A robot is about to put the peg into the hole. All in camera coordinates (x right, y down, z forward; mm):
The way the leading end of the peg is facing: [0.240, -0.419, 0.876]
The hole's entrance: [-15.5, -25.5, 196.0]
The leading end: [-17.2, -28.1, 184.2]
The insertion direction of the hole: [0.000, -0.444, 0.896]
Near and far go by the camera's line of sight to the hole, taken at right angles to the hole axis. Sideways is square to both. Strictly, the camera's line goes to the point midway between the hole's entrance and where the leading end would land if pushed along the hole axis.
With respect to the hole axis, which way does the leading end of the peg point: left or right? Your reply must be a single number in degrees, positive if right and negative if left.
14
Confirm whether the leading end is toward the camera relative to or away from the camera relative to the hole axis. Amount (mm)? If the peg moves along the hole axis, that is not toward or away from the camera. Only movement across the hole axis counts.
toward, 6.8 mm
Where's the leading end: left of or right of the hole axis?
left
